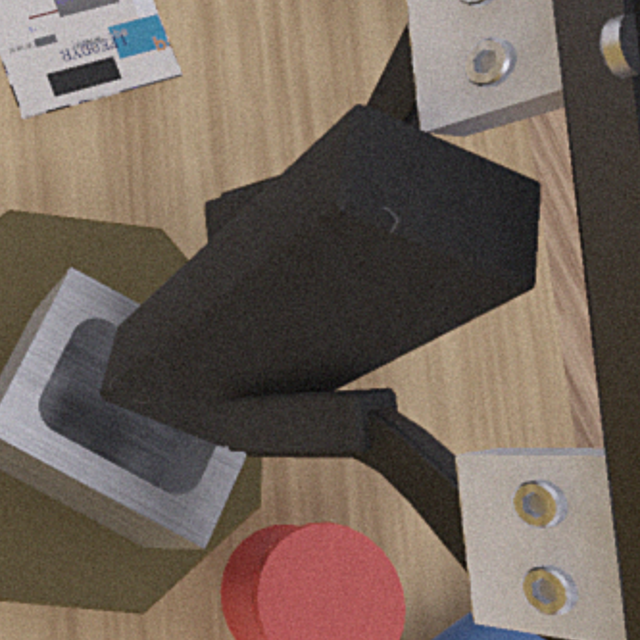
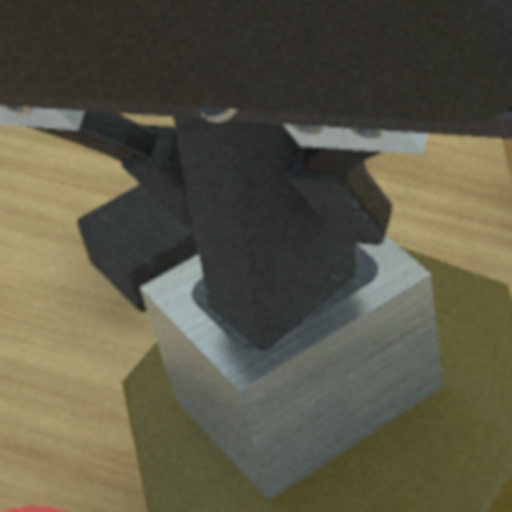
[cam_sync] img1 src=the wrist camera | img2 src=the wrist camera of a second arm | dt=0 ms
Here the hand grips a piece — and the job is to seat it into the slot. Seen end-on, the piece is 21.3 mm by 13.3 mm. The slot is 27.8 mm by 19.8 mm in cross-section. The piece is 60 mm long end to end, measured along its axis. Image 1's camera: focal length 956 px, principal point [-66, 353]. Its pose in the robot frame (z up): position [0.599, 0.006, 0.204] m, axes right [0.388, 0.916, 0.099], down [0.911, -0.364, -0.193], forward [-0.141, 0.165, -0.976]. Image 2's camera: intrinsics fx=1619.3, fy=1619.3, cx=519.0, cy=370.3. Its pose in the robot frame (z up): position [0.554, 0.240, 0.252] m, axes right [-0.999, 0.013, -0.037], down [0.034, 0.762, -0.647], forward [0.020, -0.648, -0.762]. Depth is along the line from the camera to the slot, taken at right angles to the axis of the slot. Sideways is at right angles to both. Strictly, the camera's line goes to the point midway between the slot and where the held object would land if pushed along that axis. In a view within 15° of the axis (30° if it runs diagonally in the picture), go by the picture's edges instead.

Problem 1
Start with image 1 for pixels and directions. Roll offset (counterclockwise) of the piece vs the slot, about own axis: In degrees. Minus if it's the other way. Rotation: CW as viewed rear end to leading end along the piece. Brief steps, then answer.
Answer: Across its leading end, its midline runs from [111, 362] to [228, 409]
Matched to the slot, that would run from [114, 355] to [226, 417]
So it's rolled about 8° counterclockwise
Final answer: 8
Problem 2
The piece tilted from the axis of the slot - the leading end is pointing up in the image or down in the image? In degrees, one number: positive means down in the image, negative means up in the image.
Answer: 5
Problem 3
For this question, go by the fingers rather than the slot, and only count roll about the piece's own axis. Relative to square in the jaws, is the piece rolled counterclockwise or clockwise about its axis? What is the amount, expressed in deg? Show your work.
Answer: Across its leading end, its midline runs from [111, 362] to [228, 409]
Square in the fingers, that would run from [111, 391] to [227, 381]
So it's rolled about 27° clockwise
Final answer: 27 deg clockwise
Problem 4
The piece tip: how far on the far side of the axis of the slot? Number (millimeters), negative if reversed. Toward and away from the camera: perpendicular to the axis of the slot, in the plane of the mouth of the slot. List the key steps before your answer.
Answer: Image 1: leading end at [170, 386], slot at [136, 404]
Image 2: leading end at [283, 290], slot at [285, 280]
Let g be the gap along the axis, d the offset away from image 1's camera, and s the offset downward in image 1
s ≈ -0.4 mm
In image 1 it looks 5.8 mm out along the axis: 0.33 g + 0.94 d = 5.8
In image 2 it looks -1.5 mm out along the axis: 0.7 g - 0.7 d + 0.14 s = -1.5
Solving: g = 3.0 mm, d = 5.1 mm
Final answer: 5.1
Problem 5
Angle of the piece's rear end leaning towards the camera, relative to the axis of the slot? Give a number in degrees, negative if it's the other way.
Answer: -11
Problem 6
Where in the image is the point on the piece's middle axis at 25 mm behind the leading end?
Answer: [257, 325]
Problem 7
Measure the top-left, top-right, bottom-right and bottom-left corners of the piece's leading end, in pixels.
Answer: [120, 329], [235, 376], [221, 444], [102, 397]
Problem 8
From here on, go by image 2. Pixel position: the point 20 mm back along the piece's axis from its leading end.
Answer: [275, 218]
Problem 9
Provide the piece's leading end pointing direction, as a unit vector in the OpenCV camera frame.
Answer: [-0.07, 0.50, 0.86]
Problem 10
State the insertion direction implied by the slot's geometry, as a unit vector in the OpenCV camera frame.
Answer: [0.04, 0.65, 0.76]
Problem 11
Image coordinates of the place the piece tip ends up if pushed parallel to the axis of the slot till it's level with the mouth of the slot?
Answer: [286, 303]
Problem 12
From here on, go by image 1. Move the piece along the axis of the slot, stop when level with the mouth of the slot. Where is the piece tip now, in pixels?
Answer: [163, 389]
